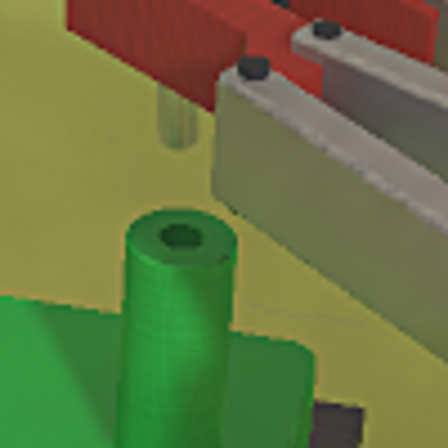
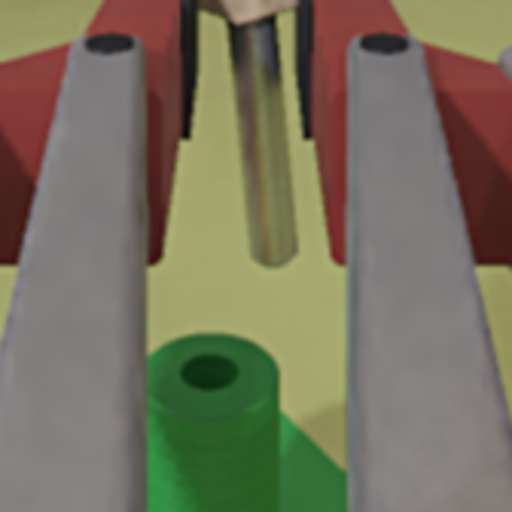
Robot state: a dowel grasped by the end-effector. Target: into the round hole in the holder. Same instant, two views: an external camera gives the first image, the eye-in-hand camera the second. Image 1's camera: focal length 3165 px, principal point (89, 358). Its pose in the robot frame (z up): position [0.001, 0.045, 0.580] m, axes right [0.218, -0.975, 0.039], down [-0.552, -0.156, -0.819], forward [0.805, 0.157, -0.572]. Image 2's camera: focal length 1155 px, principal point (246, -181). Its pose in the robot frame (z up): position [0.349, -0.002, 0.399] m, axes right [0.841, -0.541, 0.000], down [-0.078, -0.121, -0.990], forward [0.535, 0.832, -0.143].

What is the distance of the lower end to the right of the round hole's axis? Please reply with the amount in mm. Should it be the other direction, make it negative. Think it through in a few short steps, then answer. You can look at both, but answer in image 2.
Lower end at (274, 258), round hole at (209, 371)
Gap along the axis ≈ 9.7 mm
Pushed straight in, it lands at (274, 327)
Its miss has a component of 65.2 px to the right
Scale that way ≈ 7.76 px/mm
Offset = 65.2 / 7.76 = 8.4 mm
=> 8.4

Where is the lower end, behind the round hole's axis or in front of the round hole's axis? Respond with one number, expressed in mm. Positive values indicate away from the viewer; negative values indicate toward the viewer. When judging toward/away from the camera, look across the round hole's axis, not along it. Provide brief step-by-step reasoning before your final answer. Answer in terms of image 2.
Image 2: lower end at (274, 258), round hole at (209, 371)
Image 1: lower end at (178, 142), round hole at (181, 236)
Let g be the gap along the axis, d the offset away from image 2's camera, and s the offset to the right in image 2
s ≈ 8.4 mm
In image 2 it looks 13.2 mm out along the axis: 0.83 g + 0.55 d - 0.02 s = 13.2
In image 1 it looks -1.5 mm across the axis (right is positive): -0.75 d + 0.67 s = -1.5
Solving: g = 9.8 mm, d = 9.5 mm
=> 9.5

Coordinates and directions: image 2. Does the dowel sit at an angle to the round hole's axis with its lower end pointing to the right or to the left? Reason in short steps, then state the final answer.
Lower end at (274, 258)
30 mm back along its center line: (253, 38)
If it were straight, that would be at (275, 38)
The difference has a component of 22.4 px to the left
At about 7.8 px/mm, that's 22.4 / 7.8 = 2.9 mm
Its upper end leans asin(2.9 / 30) = 6° that way, so its lower end points to the right
=> Right
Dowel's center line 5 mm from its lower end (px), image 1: (178, 116)
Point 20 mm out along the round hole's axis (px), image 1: (189, 127)
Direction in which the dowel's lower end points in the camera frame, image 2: [0.10, 0.99, 0.13]
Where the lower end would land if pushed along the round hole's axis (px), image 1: (175, 194)

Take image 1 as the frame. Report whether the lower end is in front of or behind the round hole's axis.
Behind

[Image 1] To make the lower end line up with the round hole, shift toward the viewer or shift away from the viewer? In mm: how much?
Toward, 12.6 mm

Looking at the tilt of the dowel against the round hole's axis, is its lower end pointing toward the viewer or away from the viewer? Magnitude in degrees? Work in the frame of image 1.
Away, 3 degrees
